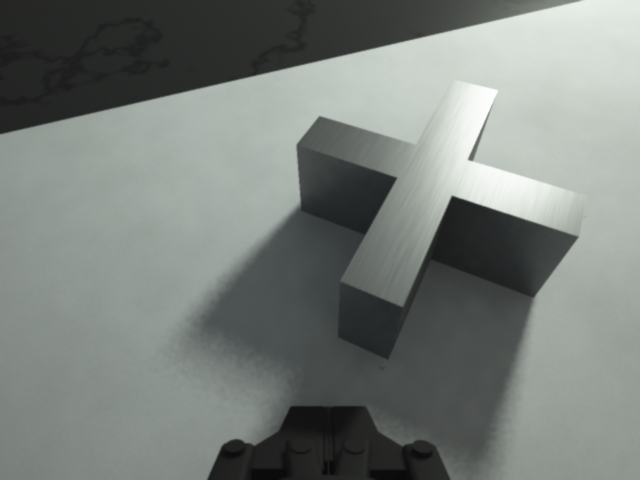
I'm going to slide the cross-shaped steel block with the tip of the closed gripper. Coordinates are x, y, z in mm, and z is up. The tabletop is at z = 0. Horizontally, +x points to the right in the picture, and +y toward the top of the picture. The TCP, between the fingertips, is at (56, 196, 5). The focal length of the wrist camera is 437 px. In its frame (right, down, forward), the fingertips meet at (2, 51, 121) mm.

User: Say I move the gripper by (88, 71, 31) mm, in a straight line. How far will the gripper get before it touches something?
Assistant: About 28 mm

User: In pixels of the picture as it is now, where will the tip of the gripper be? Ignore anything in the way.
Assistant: (604, 162)
